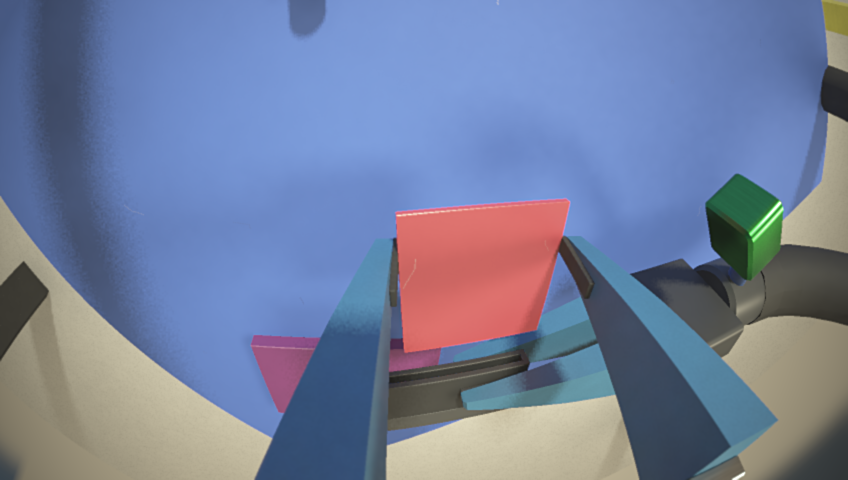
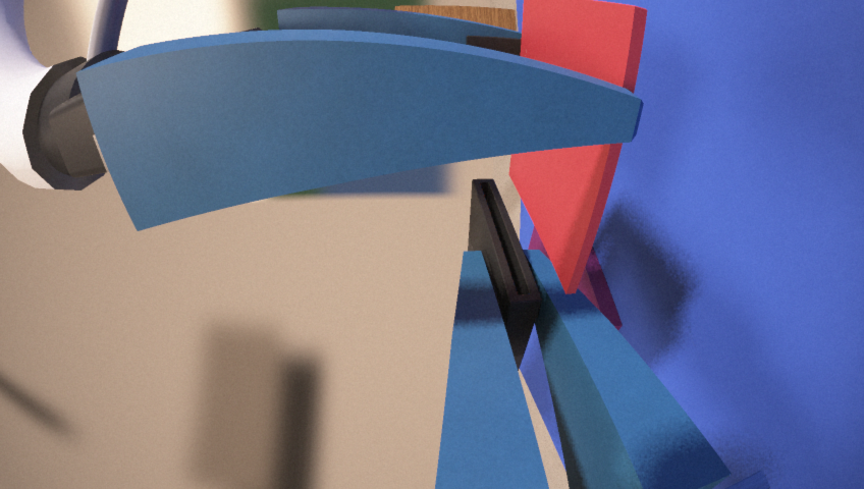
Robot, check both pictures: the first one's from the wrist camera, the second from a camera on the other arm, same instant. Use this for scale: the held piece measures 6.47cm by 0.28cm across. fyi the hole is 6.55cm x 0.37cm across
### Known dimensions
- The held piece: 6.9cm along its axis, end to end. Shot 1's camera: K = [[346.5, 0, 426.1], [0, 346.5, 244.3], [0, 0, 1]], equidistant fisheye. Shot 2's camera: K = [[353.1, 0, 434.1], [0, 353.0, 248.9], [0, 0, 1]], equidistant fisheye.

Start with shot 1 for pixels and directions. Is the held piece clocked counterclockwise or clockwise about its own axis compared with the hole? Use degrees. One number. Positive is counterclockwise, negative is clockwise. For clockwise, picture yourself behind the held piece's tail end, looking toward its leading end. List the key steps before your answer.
Across its leading end, its midline runs from [404, 350] to [535, 328]
Matched to the hole, that would run from [404, 350] to [535, 328]
So it's rolled about 0°
Final answer: 0
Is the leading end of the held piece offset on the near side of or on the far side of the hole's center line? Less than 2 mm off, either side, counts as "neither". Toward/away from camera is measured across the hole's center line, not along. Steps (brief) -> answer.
Shot 1: leading end at [473, 340], hole at [456, 369]
Shot 2: leading end at [536, 221], hole at [500, 226]
Let g be the gap along the axis, d the offset away from shot 1's camera, and s the offset to the right in shot 1
s ≈ 6.0 mm
In shot 1 it looks 14.7 mm out along the axis: 0.59 g + 0.81 d - 0.03 s = 14.7
In shot 2 it looks 3.2 mm out along the axis: 0.81 g - 0.04 d - 0.58 s = 3.2
Solving: g = 8.8 mm, d = 11.9 mm
Final answer: far side
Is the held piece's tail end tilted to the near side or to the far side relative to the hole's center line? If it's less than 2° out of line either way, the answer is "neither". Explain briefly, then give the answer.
If it were straight, the held piece would be seen about 41° from end-on
It's seen about 41° from end-on
Its tail end leans 41 - 41 = 0°
Final answer: neither
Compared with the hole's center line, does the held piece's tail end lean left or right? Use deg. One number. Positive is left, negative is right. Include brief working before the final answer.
Leading end at [473, 340]
50 mm back along its center line: [484, 251]
If it were straight, that would be at [484, 251]
The difference has a component of 0.0 px right
At about 2.66 px/mm, that's 0.0 / 2.66 = 0.0 mm
Its tail end leans asin(0.0 / 50) = 0° that way
Final answer: 0
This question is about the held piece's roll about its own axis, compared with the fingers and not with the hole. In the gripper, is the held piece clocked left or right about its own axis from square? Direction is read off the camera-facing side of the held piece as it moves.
right
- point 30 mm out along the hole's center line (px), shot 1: [460, 326]
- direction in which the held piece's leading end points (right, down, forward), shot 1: [0.00, 0.83, 0.55]
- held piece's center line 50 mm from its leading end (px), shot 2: [560, 68]
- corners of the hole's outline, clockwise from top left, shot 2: [479, 181], [488, 181], [530, 293], [518, 294]
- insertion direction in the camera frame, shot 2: [0.01, 0.76, 0.65]
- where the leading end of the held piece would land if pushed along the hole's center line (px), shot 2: [532, 242]
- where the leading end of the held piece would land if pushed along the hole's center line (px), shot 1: [471, 351]
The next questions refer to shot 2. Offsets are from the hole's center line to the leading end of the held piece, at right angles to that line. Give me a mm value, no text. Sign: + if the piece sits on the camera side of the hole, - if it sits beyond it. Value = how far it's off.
6.1
